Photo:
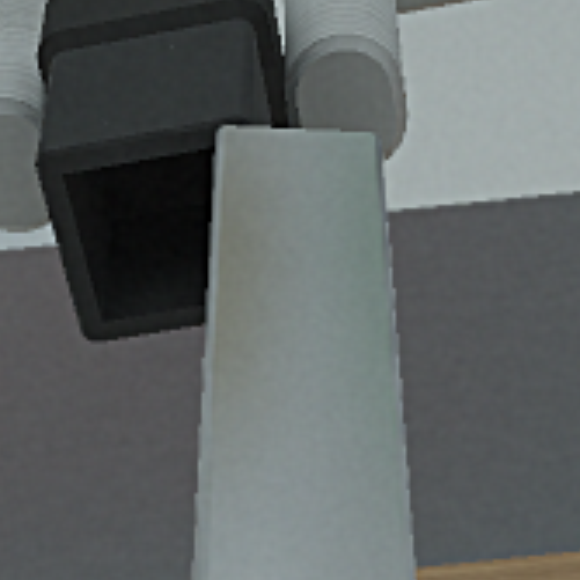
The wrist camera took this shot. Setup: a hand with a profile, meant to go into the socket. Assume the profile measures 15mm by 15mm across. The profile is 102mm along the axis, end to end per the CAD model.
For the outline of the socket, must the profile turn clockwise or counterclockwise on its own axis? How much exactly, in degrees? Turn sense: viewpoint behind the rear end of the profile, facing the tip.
Counterclockwise, 14 degrees

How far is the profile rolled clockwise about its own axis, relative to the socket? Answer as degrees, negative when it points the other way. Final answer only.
+14

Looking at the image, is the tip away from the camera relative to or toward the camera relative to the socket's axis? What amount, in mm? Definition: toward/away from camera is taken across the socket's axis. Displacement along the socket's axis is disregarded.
Toward, 3.5 mm

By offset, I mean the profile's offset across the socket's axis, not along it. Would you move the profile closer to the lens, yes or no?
No

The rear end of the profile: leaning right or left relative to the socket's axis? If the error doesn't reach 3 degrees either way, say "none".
none

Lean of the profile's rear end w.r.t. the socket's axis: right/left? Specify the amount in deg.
0 degrees

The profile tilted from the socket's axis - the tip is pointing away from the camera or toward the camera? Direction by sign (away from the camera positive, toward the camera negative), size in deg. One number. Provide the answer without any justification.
+1
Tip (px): (294, 207)
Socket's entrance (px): (164, 236)
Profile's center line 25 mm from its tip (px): (295, 346)
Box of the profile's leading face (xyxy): [209, 124, 383, 285]
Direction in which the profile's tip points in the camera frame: [0.02, -0.68, 0.74]
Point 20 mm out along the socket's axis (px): (156, 351)

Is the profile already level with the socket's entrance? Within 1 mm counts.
Yes
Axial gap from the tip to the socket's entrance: 0.4 mm
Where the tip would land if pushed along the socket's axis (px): (294, 205)
